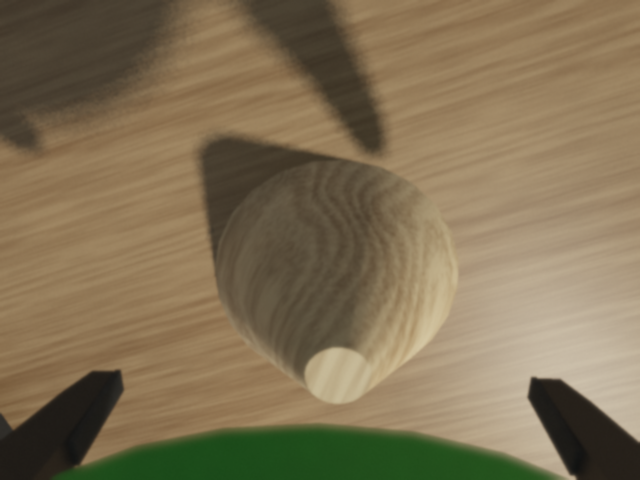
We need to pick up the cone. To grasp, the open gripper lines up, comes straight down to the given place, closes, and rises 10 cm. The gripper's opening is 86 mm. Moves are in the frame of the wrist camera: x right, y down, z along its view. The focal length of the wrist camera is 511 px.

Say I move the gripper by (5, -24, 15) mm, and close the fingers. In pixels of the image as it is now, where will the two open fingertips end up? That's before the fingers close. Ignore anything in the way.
(167, 264) and (524, 269)

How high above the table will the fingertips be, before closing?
30 mm

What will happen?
It slips out as the fingers close.

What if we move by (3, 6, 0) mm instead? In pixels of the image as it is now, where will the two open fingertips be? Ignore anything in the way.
(139, 406) and (544, 414)

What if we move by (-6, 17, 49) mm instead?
(166, 391) and (444, 396)
